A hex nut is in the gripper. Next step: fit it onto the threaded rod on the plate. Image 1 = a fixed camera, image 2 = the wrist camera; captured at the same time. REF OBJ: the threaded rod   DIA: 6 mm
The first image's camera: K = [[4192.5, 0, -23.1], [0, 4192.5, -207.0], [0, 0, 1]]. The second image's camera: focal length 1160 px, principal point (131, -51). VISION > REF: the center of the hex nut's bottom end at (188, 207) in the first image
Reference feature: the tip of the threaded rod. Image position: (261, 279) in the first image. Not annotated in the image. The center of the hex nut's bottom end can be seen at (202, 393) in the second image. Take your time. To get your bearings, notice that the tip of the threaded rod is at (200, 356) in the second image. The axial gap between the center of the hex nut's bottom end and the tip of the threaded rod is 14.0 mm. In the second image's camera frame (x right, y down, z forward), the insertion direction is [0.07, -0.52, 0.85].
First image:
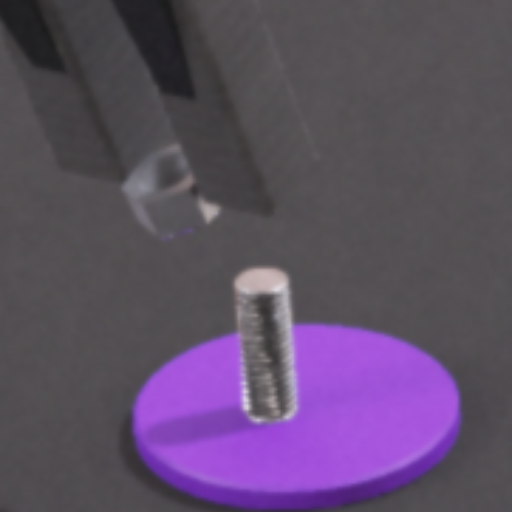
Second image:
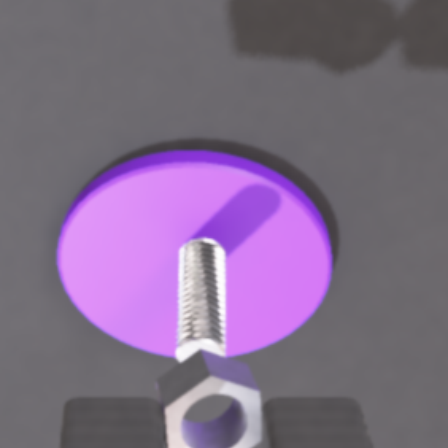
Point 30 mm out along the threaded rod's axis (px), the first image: (243, 32)
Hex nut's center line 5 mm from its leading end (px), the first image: (168, 172)
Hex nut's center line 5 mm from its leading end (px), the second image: (214, 423)
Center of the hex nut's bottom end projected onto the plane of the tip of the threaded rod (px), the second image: (204, 289)
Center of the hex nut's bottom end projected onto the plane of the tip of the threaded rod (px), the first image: (197, 322)
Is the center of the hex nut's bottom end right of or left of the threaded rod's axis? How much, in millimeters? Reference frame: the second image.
Right, 0.3 mm
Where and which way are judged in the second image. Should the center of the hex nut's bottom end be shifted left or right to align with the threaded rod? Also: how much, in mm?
Left, 0.3 mm
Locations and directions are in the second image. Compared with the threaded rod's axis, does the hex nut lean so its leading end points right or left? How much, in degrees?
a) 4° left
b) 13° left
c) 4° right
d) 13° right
b
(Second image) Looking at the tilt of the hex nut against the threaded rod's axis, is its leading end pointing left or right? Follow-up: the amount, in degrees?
Left, 13°
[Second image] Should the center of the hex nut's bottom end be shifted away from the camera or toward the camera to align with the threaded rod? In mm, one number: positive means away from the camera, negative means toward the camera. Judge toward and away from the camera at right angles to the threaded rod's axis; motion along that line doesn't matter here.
+11.4
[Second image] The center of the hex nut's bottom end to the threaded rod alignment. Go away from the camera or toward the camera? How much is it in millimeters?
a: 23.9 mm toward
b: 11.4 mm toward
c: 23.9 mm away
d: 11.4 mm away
d
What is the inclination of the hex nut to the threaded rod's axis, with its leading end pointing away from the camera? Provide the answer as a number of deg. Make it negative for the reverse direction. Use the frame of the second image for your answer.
+17
